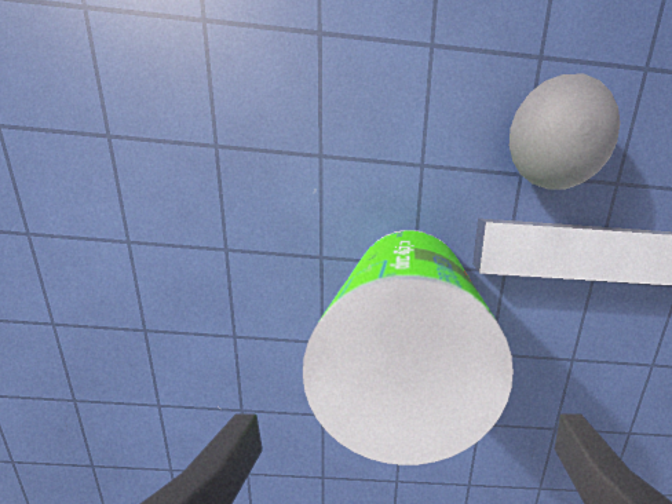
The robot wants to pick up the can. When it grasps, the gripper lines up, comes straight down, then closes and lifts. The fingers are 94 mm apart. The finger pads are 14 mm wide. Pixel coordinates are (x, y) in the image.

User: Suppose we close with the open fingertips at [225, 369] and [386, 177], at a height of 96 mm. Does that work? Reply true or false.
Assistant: false
